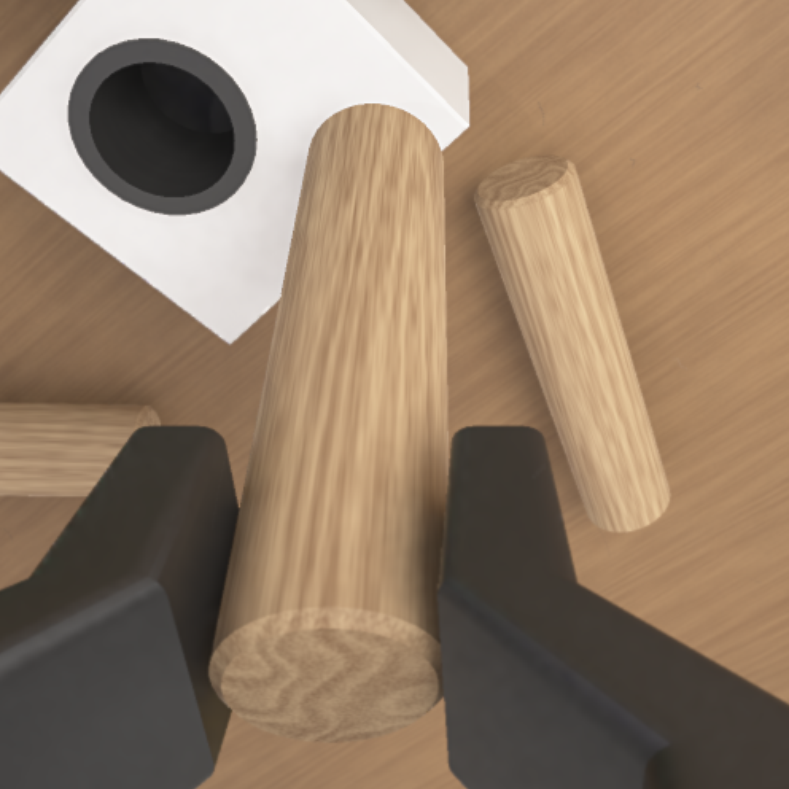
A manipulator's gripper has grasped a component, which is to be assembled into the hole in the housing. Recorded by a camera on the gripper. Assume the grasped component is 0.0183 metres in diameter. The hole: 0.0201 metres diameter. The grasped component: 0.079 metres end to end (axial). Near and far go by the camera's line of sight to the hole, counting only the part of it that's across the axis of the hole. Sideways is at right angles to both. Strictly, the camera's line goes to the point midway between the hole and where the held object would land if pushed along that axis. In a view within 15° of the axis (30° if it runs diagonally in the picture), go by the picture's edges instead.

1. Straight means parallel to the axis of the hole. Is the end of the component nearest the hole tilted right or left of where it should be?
left
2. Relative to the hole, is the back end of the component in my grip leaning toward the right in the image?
Yes
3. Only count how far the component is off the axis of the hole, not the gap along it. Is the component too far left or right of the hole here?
right
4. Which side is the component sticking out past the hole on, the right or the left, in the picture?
right
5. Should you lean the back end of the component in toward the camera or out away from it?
toward
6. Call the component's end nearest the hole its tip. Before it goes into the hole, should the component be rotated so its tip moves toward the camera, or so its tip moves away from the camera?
It should be rotated so its tip moves away from the camera.
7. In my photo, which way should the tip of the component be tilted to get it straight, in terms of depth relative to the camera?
Away from the camera
